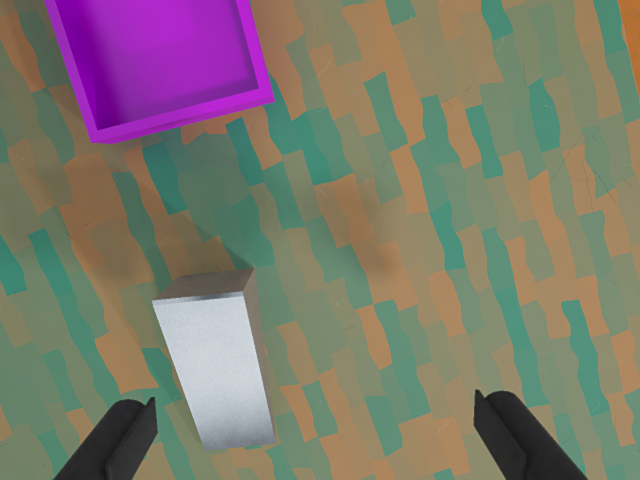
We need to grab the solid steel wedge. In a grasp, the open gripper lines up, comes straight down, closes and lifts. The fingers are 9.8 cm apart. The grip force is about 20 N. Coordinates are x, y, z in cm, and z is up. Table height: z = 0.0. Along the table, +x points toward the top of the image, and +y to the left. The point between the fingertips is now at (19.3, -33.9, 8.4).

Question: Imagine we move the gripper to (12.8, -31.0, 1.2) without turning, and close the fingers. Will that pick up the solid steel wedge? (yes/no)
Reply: no
